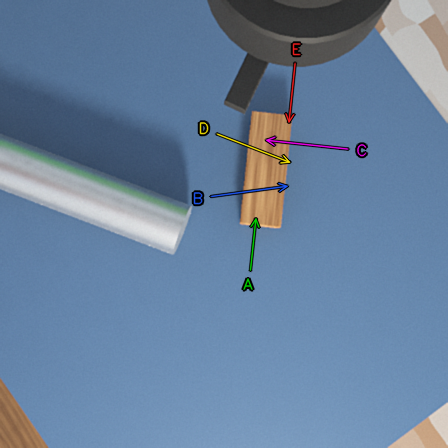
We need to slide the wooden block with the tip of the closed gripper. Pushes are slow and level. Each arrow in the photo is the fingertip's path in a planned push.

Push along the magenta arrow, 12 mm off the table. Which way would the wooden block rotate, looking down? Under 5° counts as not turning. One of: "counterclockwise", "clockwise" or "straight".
counterclockwise
